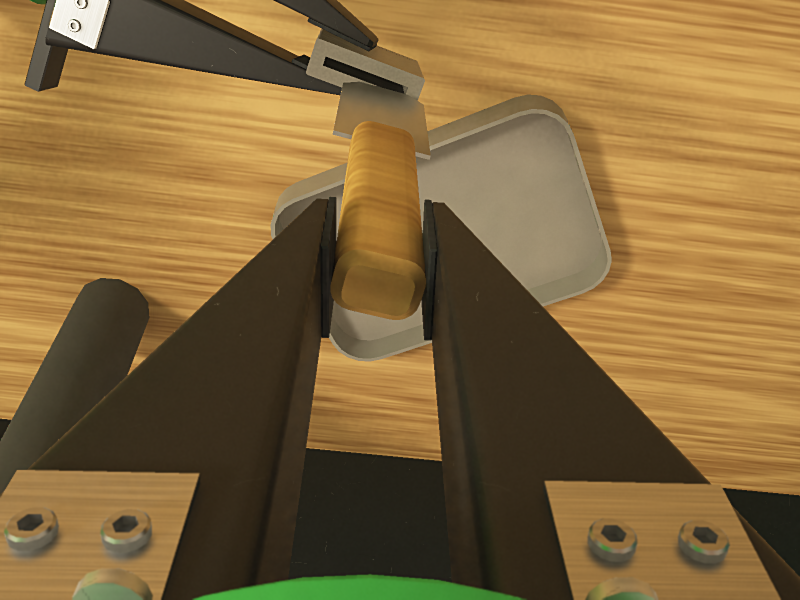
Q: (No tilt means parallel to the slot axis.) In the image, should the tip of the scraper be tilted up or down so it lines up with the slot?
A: down

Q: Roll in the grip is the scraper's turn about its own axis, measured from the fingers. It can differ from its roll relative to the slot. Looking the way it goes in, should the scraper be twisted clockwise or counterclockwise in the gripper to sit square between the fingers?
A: It should be twisted counterclockwise in the gripper.

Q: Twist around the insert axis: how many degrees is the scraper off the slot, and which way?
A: 5°, counterclockwise

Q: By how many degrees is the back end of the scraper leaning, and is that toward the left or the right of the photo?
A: 2°, toward the left.

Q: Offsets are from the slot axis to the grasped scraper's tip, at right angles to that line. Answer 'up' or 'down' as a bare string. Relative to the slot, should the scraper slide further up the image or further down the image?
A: up

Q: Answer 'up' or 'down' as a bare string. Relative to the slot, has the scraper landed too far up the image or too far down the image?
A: down

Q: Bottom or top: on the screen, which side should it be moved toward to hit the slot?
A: top

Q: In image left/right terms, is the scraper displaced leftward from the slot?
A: No

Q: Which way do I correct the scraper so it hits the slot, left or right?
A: left

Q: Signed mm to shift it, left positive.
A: 5.5 mm
